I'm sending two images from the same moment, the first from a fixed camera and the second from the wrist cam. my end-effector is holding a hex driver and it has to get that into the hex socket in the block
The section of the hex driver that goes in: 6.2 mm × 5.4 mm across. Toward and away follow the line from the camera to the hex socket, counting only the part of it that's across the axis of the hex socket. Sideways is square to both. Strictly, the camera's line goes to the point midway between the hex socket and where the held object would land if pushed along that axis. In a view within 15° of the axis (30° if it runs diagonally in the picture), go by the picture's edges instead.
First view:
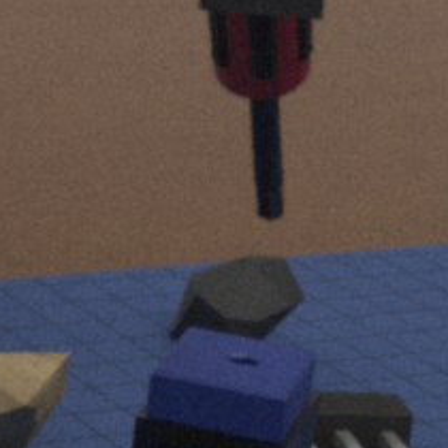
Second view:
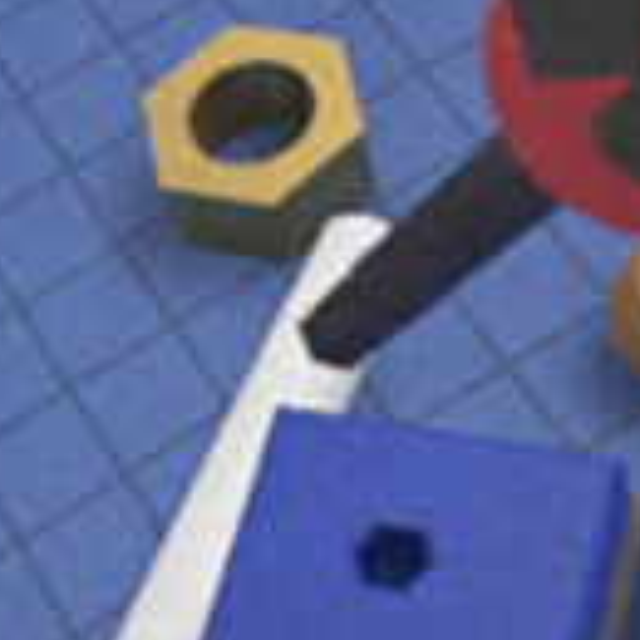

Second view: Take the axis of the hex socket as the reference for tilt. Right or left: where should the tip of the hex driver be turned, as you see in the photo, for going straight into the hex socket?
right
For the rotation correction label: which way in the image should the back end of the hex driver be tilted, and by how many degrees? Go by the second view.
Left, 27.3°
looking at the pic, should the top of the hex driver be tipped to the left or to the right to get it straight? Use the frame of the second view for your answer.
left
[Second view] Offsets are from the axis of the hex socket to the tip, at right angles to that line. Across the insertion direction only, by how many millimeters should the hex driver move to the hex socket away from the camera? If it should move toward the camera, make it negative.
-1.3 mm
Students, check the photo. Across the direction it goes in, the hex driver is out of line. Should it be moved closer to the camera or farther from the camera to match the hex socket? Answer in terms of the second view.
Closer
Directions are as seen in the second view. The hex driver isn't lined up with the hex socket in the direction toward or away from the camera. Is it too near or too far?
Too far
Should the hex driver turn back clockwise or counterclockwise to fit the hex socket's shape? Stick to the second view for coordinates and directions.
clockwise
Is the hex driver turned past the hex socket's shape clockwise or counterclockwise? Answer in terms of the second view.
counterclockwise
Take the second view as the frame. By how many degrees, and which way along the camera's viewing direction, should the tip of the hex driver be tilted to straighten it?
21.1° toward the camera
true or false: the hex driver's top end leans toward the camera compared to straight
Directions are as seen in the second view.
true
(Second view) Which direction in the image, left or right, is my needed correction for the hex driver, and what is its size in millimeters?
Left, 0.9 mm
